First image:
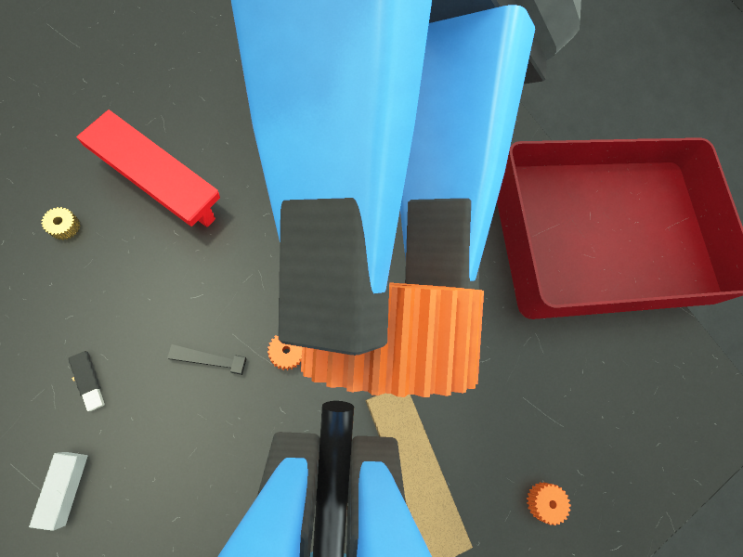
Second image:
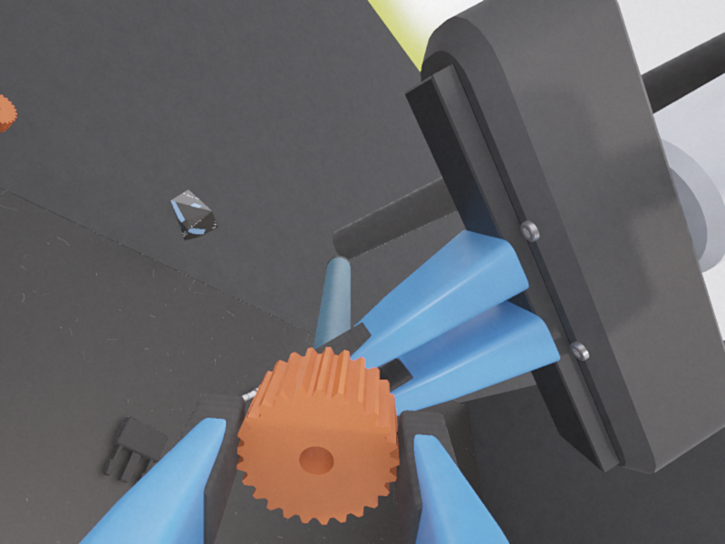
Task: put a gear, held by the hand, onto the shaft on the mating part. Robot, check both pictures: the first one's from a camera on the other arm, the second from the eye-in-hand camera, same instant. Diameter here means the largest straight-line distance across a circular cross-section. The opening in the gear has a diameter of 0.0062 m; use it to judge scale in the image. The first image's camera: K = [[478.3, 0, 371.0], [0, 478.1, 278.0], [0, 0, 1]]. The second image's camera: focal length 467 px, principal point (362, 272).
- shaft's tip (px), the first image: (338, 406)
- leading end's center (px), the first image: (388, 373)
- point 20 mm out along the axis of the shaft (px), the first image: (345, 295)
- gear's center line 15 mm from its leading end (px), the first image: (394, 284)
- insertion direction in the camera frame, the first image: [-0.07, 0.99, 0.09]
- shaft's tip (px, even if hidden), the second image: (325, 426)
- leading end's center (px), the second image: (325, 409)
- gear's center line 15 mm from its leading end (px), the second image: (316, 460)
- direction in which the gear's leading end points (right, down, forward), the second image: [0.04, -0.32, 0.95]
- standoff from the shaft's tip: 7.9 mm
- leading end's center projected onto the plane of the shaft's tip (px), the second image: (327, 389)
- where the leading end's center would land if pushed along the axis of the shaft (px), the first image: (385, 419)
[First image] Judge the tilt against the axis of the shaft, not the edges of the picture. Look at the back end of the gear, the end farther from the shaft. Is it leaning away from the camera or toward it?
Away
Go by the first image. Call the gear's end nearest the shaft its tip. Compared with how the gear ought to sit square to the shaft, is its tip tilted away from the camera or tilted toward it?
Toward it
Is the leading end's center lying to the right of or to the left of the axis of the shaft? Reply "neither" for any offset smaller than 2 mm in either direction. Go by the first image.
right
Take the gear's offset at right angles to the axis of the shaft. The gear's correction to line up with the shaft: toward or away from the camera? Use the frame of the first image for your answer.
Away
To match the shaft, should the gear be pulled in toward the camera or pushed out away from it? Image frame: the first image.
Pushed out
